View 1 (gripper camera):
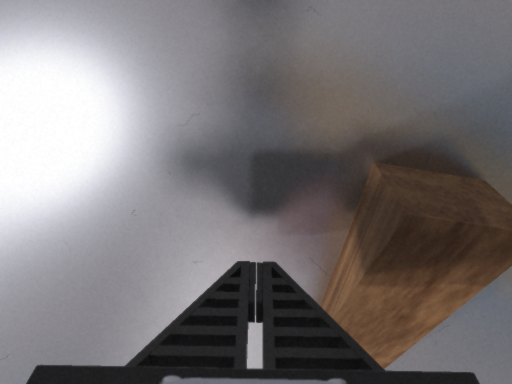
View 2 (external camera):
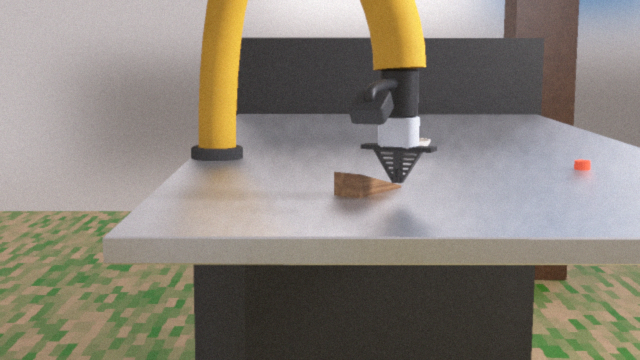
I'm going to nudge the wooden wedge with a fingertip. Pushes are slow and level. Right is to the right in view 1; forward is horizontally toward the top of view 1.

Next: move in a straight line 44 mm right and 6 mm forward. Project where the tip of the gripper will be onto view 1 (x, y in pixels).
(388, 259)

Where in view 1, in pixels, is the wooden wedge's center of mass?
(398, 276)

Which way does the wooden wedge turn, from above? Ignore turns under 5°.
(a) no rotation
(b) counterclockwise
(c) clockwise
c
